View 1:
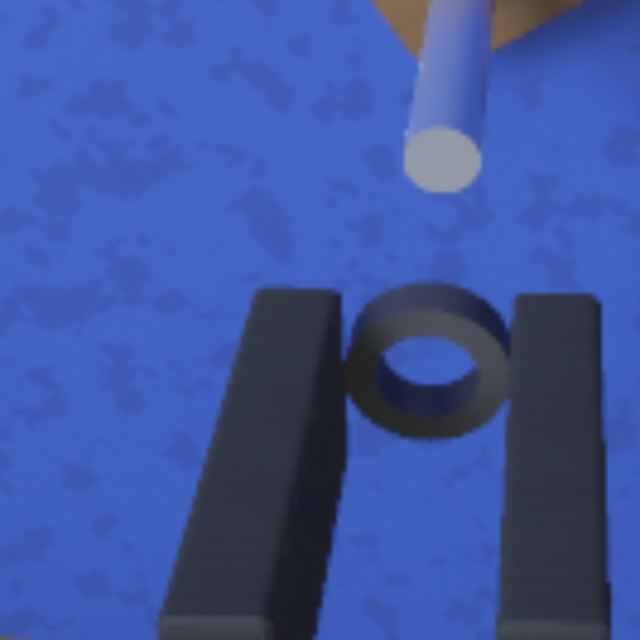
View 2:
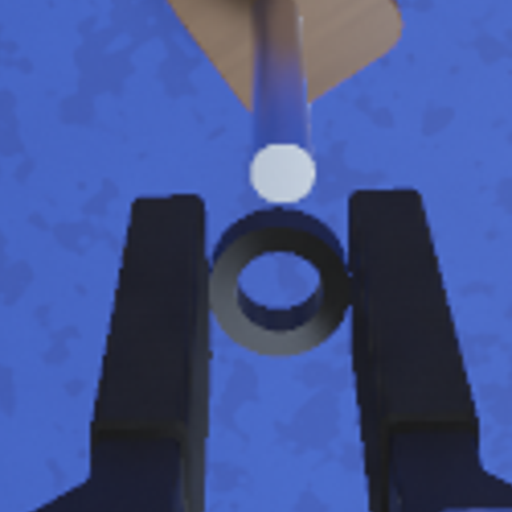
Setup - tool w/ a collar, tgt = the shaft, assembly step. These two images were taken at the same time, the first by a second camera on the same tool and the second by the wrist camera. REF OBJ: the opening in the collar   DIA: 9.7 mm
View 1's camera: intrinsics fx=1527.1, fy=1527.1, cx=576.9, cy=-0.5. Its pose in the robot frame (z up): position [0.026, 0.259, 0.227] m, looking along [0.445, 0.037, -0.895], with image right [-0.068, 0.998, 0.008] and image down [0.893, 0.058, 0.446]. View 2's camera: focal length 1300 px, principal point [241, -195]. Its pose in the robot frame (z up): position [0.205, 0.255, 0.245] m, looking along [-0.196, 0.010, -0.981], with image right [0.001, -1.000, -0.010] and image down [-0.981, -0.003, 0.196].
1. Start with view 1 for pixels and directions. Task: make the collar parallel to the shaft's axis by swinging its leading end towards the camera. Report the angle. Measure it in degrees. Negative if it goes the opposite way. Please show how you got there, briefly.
If it were straight, the collar would be seen about 40° from end-on
It's seen about 40° from end-on
Its tail end leans 40 - 40 = 0°
Answer: 0
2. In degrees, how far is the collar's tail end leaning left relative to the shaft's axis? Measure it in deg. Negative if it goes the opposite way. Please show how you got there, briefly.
Leading end at [431, 345]
10 mm back along its center line: [422, 416]
If it were straight, that would be at [422, 416]
The difference has a component of 0.0 px right
At about 10.91 px/mm, that's 0.0 / 10.91 = 0.0 mm
Its tail end leans asin(0.0 / 10) = 0° that way
Answer: 0
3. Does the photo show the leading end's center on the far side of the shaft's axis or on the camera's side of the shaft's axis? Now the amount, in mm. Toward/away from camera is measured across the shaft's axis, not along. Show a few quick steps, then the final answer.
View 1: leading end at [431, 345], shaft at [442, 160]
View 2: leading end at [278, 270], shaft at [282, 173]
Let g be the gap along the axis, d the offset away from view 1's camera, and s the offset to the right in view 1
s ≈ 1.3 mm
In view 1 it looks 18.0 mm out along the axis: 0.54 g + 0.84 d - 0.01 s = 18.0
In view 2 it looks 10.6 mm out along the axis: 0.45 g - 0.88 d - 0.11 s = 10.6
Solving: g = 29.2 mm, d = 2.7 mm
Answer: Far side, 2.7 mm
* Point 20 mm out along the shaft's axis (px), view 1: [428, 266]
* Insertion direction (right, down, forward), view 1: [-0.01, -0.45, 0.89]
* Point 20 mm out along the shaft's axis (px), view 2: [286, 250]
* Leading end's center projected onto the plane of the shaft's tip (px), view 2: [275, 154]
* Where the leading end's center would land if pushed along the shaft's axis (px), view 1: [450, 181]
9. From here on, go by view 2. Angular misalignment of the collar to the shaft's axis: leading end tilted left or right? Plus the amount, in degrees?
0°
